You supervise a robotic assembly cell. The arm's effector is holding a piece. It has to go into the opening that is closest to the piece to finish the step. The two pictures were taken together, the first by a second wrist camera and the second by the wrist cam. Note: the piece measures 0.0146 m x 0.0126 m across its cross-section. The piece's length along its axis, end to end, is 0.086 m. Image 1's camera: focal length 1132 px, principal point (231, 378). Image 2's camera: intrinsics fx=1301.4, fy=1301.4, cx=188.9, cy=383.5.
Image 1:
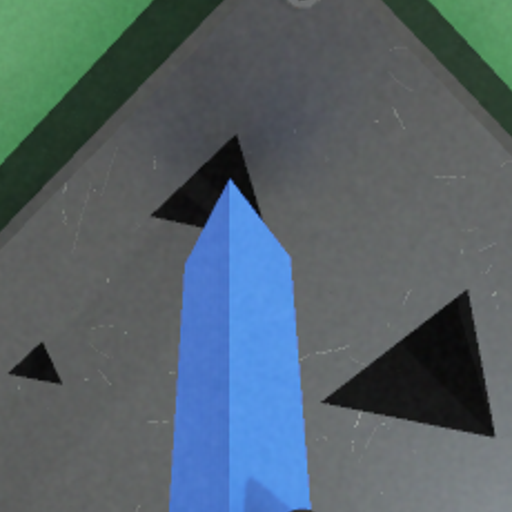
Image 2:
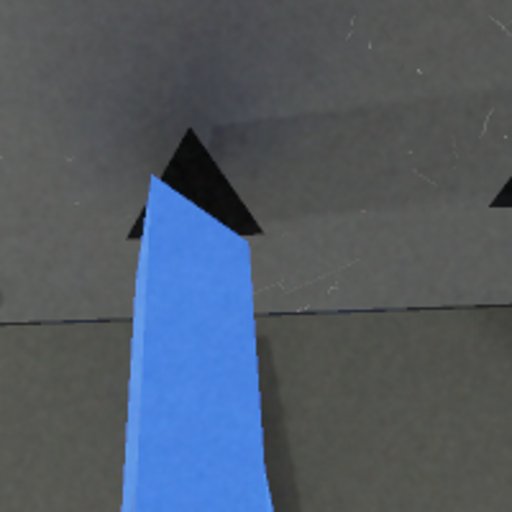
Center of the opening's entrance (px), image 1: (218, 198)
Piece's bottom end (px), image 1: (234, 234)
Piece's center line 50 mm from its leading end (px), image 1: (236, 484)
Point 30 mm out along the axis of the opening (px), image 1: (216, 315)
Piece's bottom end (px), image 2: (178, 233)
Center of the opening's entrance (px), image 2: (193, 201)
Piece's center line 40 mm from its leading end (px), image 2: (176, 449)
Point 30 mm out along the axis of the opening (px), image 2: (194, 337)
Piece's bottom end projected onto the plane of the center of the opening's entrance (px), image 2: (179, 190)
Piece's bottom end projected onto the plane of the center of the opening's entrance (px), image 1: (234, 197)
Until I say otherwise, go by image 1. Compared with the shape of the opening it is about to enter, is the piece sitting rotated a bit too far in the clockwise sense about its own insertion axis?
No
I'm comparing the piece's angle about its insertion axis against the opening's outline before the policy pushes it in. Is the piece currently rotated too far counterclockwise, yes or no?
Yes.
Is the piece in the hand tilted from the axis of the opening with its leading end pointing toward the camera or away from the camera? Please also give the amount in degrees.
0.0 degrees
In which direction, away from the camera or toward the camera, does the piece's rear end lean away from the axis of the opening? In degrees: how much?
0.0 degrees
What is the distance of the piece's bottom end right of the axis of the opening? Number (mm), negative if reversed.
2
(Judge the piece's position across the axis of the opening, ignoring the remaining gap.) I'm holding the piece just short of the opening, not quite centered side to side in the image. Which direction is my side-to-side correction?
Leftward.
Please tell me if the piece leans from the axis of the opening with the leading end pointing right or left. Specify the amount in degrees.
0.0 degrees
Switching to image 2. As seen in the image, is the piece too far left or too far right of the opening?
Too far left
